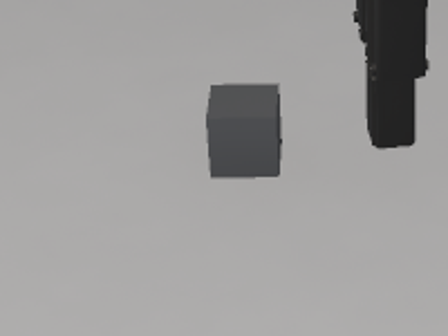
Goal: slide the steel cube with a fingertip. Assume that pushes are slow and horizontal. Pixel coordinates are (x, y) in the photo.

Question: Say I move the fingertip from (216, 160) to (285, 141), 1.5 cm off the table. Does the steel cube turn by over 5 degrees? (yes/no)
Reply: yes
